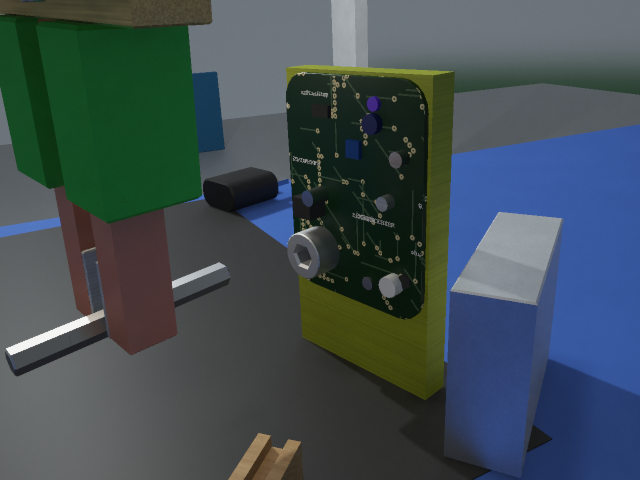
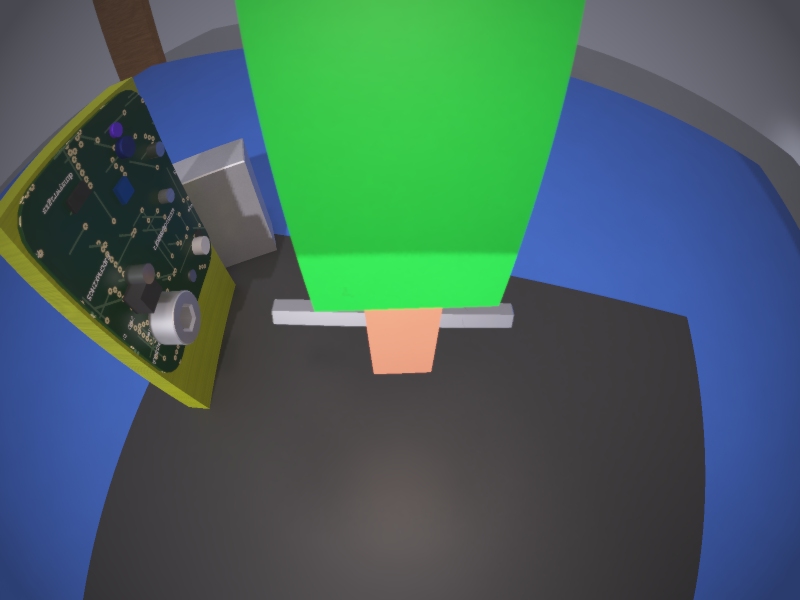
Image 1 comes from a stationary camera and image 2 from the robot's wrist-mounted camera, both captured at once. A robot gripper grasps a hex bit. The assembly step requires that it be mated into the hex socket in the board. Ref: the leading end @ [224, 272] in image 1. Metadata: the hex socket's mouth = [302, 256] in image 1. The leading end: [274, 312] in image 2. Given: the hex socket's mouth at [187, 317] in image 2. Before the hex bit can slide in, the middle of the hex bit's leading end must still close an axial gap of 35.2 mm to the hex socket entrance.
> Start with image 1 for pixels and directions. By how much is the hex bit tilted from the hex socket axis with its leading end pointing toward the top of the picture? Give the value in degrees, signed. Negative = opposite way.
+1.4
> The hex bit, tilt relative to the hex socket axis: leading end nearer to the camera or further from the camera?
nearer
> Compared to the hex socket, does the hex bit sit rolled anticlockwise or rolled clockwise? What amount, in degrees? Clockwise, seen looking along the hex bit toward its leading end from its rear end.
clockwise, 3.5 deg
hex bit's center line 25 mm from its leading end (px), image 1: [160, 299]
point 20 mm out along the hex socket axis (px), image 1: [262, 272]
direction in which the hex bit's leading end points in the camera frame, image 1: [0.73, -0.31, 0.60]
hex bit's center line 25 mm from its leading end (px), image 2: [356, 313]
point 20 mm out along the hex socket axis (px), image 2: [237, 316]
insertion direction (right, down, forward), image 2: [-1.00, 0.03, -0.02]
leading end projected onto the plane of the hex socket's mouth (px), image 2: [180, 314]
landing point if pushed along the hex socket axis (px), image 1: [299, 244]
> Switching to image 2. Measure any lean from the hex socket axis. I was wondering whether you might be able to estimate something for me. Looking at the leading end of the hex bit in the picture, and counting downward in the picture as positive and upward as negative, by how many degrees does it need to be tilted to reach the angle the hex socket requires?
+2.8°
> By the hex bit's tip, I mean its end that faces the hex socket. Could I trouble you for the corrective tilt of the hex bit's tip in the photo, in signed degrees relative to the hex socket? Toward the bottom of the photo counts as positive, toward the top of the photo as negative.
+2.8°
